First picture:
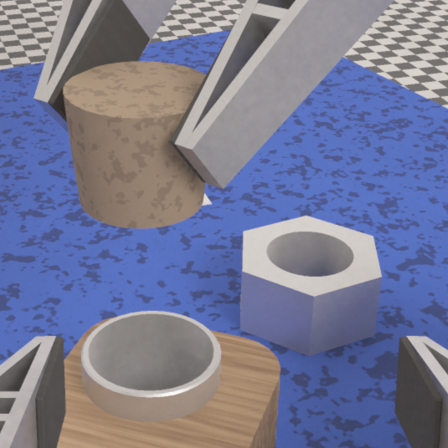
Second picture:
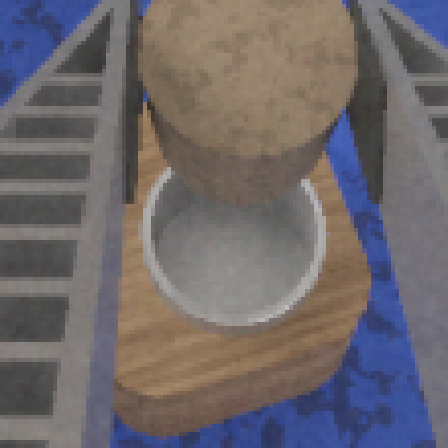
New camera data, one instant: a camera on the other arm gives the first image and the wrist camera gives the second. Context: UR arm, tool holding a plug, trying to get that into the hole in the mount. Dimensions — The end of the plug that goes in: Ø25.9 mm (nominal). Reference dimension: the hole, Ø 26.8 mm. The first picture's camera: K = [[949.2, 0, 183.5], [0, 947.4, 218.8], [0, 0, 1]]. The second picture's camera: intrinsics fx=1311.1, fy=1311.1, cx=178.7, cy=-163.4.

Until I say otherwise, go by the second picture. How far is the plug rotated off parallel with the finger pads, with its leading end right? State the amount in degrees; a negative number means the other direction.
0
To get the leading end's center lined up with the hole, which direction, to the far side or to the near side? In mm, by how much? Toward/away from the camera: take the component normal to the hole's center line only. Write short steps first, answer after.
The second picture: leading end at x=240, y=120, hole at x=233, y=228
The first picture: leading end at x=141, y=197, hole at x=151, y=350
Let g be the gap along the axis, d the offset away from the second picture's camera, and s the offset to the right in the second picture
s ≈ -0.6 mm
In the second picture it looks 14.2 mm out along the axis: 0.31 g + 0.95 d = 14.2
In the first picture it looks 28.9 mm out along the axis: 0.79 g - 0.42 d + 0.44 s = 28.9
Solving: g = 38.2 mm, d = 2.5 mm
Final answer: 2.5 mm to the near side
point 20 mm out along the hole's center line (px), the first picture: x=149, y=271
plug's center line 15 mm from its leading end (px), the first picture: x=140, y=125
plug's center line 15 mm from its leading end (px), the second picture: x=245, y=74
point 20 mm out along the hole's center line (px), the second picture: x=238, y=184
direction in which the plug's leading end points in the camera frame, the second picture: [0.00, 0.57, 0.82]
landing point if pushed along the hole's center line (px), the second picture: x=231, y=212
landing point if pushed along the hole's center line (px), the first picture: x=144, y=356
